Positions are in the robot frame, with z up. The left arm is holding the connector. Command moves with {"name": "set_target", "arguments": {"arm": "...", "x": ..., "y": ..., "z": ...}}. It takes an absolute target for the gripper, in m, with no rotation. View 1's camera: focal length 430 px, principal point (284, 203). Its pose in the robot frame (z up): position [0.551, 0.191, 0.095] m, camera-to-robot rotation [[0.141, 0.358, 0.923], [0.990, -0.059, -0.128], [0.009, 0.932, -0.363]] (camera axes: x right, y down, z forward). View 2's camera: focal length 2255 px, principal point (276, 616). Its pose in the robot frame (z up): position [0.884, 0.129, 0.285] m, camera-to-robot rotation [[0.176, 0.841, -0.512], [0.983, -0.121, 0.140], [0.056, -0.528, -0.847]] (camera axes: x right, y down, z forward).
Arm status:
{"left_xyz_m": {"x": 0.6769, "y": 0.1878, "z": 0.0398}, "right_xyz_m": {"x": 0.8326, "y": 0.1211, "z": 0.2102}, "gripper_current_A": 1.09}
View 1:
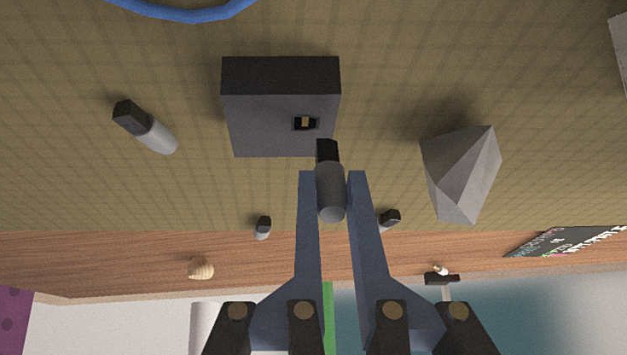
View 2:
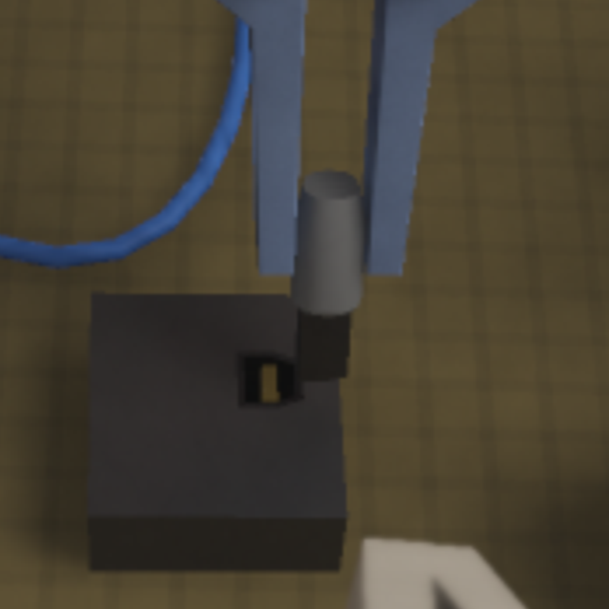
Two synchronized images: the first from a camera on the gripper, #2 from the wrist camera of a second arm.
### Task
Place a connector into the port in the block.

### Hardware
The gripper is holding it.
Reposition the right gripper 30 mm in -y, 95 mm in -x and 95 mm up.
{"name": "set_target", "arguments": {"arm": "right", "x": 0.7376, "y": 0.0911, "z": 0.3052}}
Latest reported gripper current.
1.09 A
